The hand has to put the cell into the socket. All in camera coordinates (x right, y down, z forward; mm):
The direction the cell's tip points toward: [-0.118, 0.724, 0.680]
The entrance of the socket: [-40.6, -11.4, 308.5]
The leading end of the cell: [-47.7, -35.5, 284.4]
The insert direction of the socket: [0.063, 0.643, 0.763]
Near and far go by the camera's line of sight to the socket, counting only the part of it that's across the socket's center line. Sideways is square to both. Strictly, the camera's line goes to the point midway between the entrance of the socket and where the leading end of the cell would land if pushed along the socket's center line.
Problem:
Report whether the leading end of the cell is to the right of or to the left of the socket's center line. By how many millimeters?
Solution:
left, 4.0 mm

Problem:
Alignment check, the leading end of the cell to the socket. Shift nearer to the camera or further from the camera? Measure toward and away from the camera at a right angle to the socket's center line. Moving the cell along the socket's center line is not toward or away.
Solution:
nearer

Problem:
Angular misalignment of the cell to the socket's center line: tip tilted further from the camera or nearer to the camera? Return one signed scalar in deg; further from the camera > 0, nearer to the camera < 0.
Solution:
-4

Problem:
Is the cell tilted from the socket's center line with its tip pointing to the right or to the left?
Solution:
left
